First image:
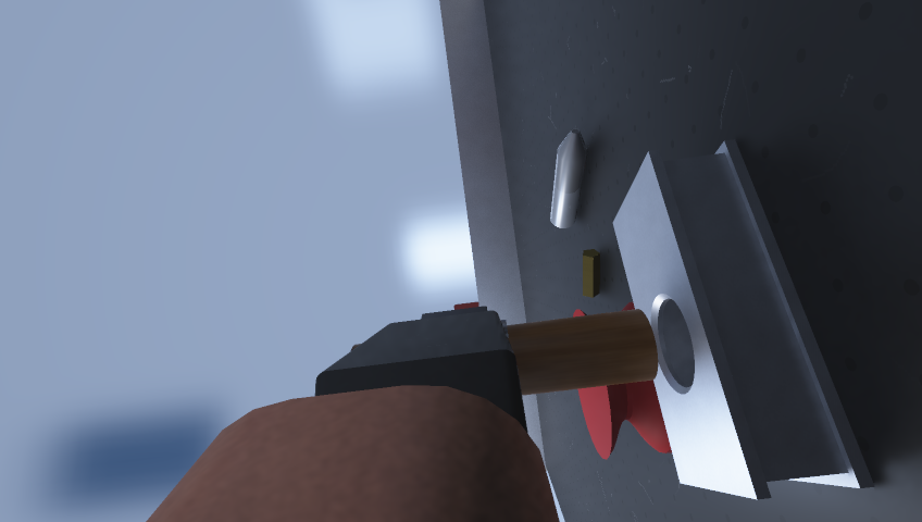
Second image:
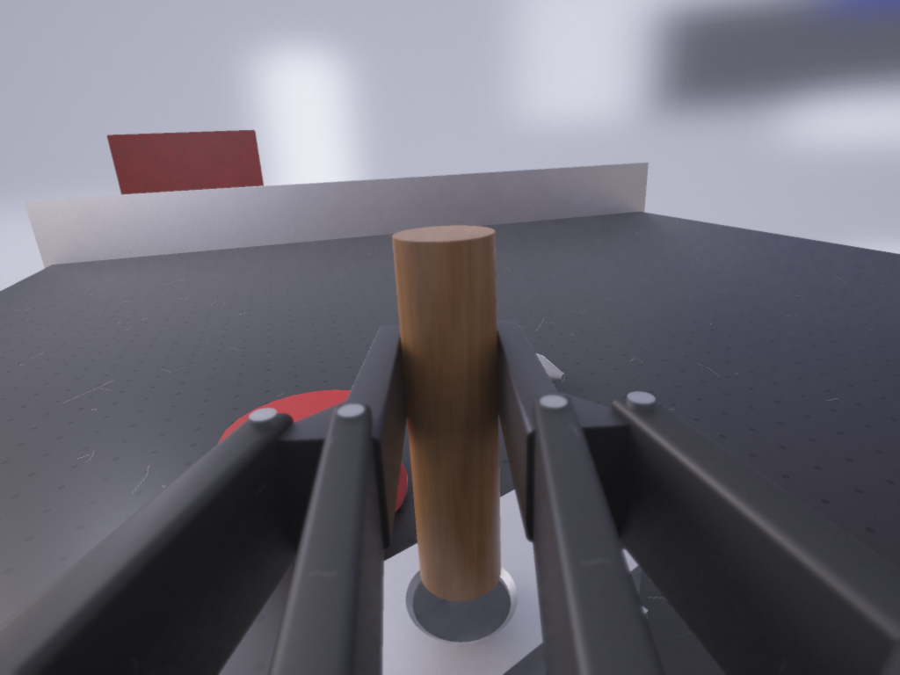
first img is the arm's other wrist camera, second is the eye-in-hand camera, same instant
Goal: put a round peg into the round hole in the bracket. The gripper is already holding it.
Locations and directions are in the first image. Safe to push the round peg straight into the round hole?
Yes. It's lined up and straight, so guide it straight in.
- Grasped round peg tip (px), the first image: (643, 344)
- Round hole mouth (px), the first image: (670, 342)
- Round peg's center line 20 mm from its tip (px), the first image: (586, 351)
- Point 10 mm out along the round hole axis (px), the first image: (641, 346)
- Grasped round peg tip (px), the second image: (460, 568)
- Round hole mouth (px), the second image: (461, 594)
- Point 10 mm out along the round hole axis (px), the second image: (460, 568)
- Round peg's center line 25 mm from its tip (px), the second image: (457, 500)
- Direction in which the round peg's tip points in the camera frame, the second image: [0.05, 0.94, 0.34]
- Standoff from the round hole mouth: 9 mm
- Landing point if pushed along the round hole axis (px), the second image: (461, 590)
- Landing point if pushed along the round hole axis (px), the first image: (668, 341)
